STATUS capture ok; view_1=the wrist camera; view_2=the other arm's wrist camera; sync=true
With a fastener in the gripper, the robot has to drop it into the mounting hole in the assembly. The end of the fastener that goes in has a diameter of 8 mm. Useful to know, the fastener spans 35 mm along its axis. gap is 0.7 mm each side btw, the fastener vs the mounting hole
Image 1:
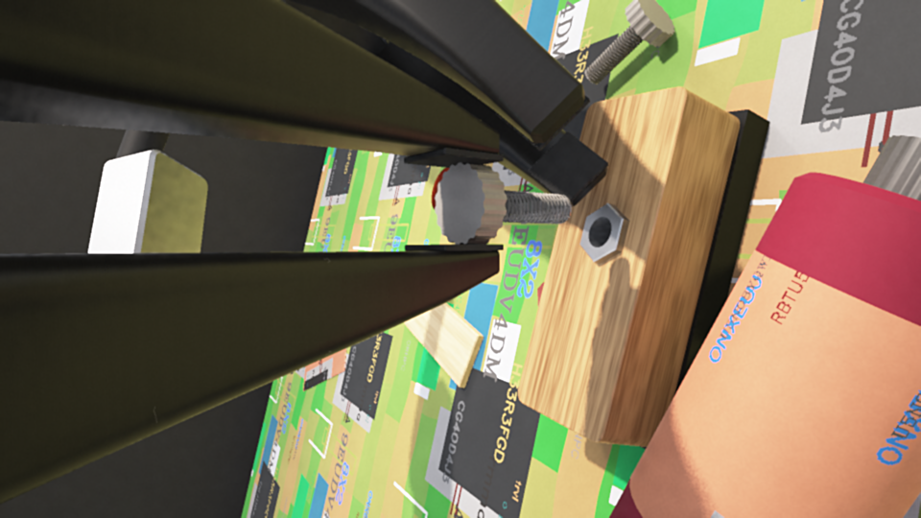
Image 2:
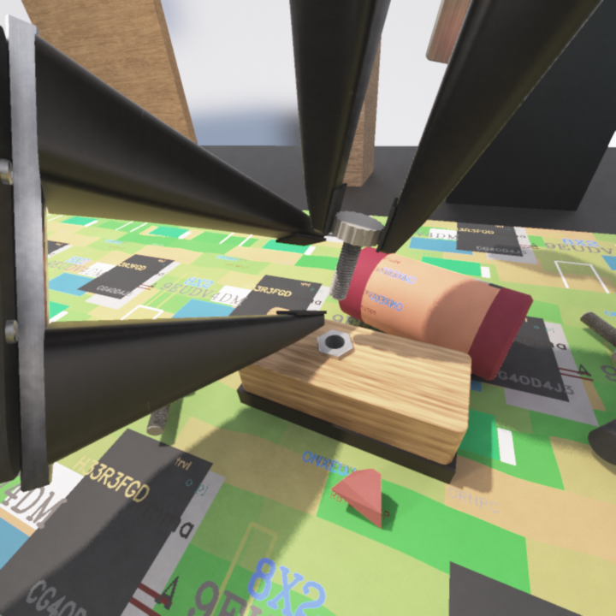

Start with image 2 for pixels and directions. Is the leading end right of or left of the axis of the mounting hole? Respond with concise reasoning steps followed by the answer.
Leading end at [337, 295], mounting hole at [334, 341]
Gap along the axis ≈ 21.5 mm
Pushed straight in, it lands at [337, 331]
Its miss has a component of 2.6 px right
Scale that way ≈ 2.1 px/mm
Offset = 2.6 / 2.1 = 1.2 mm
So: right

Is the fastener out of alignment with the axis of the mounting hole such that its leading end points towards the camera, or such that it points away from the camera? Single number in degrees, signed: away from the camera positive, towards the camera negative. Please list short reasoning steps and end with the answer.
If it were straight, the fastener would be seen about 54° from end-on
It's seen about 59° from end-on
Its tail end leans 59 - 54 = 5° away from the camera, so its leading end points towards the camera
So: -5

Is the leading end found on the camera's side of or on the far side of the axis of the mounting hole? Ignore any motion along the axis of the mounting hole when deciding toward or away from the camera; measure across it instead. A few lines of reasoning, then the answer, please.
Image 2: leading end at [337, 295], mounting hole at [334, 341]
Image 1: leading end at [561, 209], mounting hole at [599, 232]
Let g be the gap along the axis, d the offset away from image 2's camera, and s the offset to the right in image 2
s ≈ 1.3 mm
In image 2 it looks 20.3 mm out along the axis: 0.71 g + 0.7 d = 20.3
In image 1 it looks 11.6 mm out along the axis: 0.75 g - 0.57 d - 0.33 s = 11.6
Solving: g = 21.5 mm, d = 7.2 mm
So: far side

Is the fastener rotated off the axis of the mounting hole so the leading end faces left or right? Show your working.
Leading end at [337, 295]
30 mm back along its center line: [356, 231]
If it were straight, that would be at [336, 232]
The difference has a component of 20.2 px right
At about 2.62 px/mm, that's 20.2 / 2.62 = 7.7 mm
Its tail end leans asin(7.7 / 30) = 15° that way, so its leading end points left
So: left

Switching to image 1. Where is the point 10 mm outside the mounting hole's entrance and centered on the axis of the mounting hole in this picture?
[574, 223]

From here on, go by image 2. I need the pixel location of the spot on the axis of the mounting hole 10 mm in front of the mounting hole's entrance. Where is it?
[334, 325]

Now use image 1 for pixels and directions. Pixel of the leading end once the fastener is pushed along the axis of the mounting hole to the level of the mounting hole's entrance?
[618, 229]

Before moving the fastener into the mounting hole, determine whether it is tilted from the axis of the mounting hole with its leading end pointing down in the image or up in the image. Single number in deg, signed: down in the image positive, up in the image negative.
-11
